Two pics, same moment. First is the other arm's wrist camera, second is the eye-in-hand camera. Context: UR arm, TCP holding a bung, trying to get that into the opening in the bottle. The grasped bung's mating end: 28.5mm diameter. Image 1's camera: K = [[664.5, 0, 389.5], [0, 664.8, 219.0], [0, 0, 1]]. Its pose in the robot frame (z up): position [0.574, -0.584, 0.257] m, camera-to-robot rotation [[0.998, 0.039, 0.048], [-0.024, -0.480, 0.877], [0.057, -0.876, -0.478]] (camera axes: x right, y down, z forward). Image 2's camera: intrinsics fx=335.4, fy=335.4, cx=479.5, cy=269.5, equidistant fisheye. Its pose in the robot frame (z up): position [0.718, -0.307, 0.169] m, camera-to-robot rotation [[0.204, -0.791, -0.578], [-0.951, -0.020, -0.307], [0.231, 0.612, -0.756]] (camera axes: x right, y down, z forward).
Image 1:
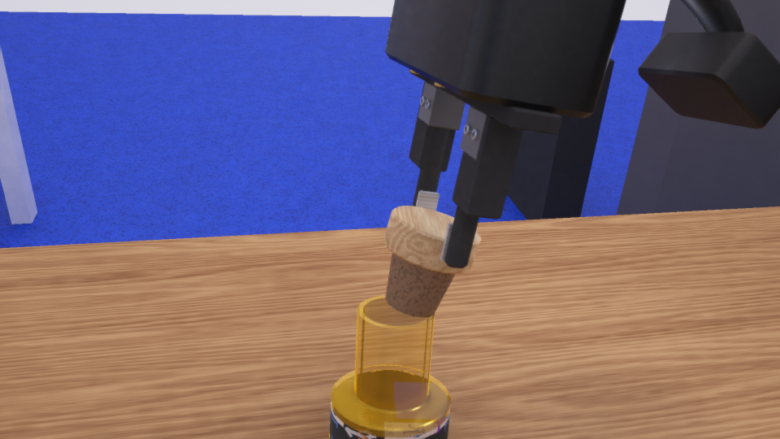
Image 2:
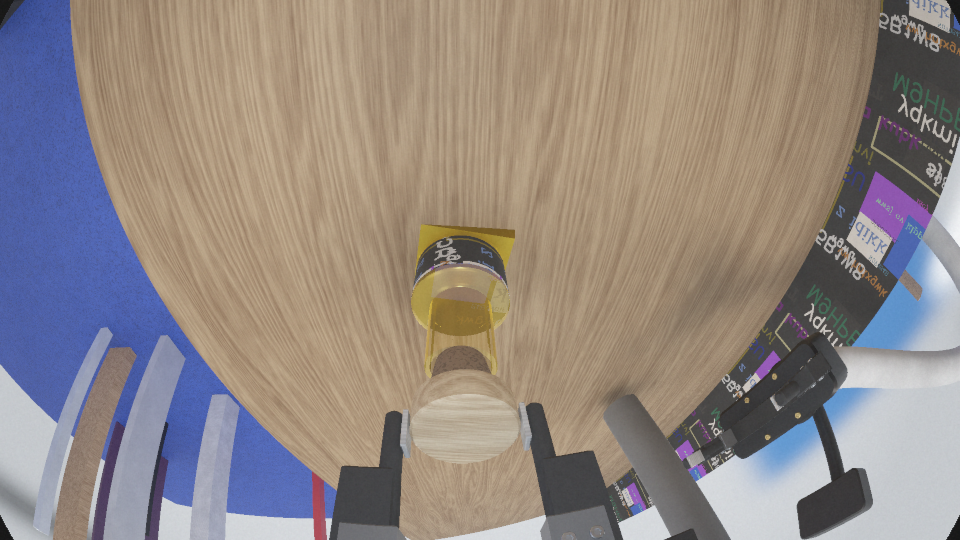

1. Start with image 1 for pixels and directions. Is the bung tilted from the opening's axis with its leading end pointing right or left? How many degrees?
left, 14°

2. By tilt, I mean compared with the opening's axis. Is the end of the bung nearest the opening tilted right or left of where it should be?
left

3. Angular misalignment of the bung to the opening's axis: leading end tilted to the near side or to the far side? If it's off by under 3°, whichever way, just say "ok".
ok

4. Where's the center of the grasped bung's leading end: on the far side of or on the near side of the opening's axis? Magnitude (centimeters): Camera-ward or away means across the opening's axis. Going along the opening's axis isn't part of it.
far side, 0.2 cm

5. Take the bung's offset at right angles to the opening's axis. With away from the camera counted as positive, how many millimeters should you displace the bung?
-2 mm

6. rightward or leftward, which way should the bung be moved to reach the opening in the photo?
leftward

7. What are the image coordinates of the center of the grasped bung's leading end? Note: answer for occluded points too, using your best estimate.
(410, 304)

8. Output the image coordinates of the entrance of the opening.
(396, 311)

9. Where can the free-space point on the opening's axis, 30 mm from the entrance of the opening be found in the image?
(399, 247)

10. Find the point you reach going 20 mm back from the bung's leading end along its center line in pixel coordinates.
(423, 263)

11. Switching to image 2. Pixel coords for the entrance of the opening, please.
(460, 369)

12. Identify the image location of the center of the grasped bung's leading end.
(460, 365)

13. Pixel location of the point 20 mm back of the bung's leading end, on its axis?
(462, 397)

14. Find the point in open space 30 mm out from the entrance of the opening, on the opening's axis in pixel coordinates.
(461, 426)

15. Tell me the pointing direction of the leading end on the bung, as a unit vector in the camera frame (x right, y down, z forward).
[-0.09, -0.39, 0.91]

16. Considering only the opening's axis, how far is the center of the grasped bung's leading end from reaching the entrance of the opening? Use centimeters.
0.3 cm

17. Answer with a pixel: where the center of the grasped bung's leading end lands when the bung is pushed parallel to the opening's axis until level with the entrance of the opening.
(460, 361)

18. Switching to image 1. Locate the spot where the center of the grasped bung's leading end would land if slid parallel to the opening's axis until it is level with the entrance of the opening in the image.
(409, 310)
